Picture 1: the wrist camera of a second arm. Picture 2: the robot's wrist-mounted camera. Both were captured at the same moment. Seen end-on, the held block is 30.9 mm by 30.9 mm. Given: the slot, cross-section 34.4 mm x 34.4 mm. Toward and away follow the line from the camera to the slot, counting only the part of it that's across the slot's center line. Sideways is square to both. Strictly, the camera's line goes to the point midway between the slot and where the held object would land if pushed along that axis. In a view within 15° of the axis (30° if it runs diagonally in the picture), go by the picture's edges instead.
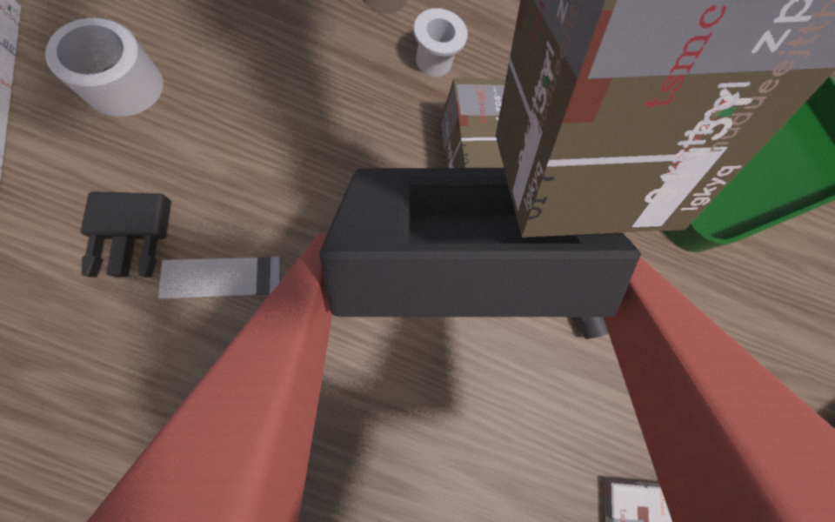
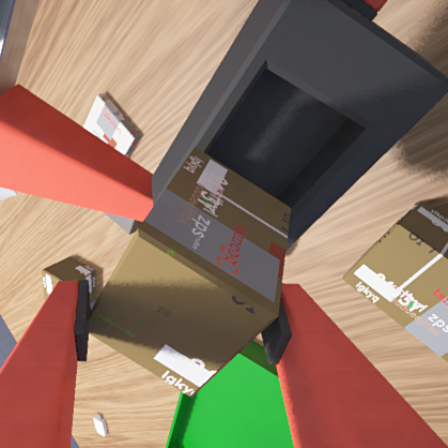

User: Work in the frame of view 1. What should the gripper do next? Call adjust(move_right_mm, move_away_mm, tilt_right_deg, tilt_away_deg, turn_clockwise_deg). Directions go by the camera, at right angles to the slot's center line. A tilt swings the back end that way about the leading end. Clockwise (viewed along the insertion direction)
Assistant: adjust(-21.6, 2.3, -5, 20, 2)

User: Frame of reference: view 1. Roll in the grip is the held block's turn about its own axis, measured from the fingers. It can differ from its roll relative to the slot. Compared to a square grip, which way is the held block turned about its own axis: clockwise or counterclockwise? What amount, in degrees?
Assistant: 25.4 deg clockwise
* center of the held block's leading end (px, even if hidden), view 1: (577, 180)
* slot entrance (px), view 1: (476, 203)
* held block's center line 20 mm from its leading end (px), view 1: (619, 91)
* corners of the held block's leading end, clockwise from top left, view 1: (498, 140), (620, 135), (675, 229), (524, 236)
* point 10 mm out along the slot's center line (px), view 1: (480, 164)
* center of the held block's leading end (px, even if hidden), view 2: (211, 220)
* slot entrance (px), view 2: (274, 159)
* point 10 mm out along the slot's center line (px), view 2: (282, 178)
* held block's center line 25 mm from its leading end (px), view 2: (194, 261)
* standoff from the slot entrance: 9.5 mm
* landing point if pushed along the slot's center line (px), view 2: (208, 201)
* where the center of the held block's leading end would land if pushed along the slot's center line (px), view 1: (567, 219)

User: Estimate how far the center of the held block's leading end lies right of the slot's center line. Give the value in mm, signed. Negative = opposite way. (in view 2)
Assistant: -20.9

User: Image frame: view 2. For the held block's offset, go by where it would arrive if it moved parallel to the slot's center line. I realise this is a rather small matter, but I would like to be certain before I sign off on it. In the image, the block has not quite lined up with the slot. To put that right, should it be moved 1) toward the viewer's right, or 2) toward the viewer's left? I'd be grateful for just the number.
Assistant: 1
